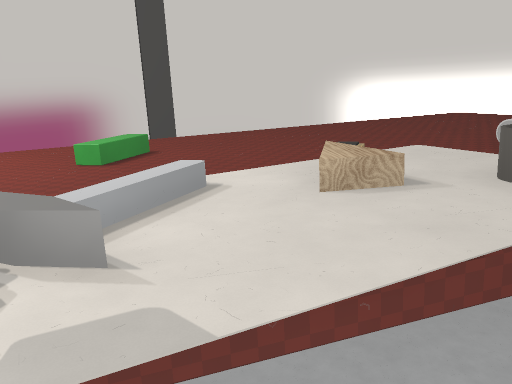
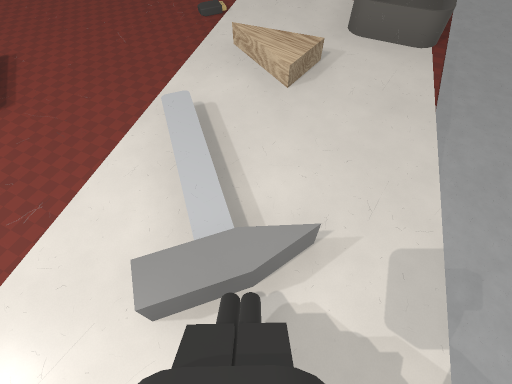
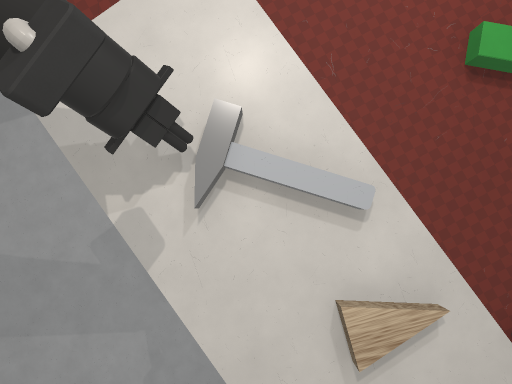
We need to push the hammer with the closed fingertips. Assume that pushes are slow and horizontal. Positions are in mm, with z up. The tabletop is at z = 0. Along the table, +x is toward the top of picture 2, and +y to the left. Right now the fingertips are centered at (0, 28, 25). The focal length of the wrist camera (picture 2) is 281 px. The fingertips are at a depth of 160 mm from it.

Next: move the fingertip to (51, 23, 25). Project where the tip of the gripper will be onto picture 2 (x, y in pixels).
(251, 227)

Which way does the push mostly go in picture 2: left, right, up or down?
up

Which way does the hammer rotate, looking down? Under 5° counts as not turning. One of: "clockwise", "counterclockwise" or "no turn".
counterclockwise
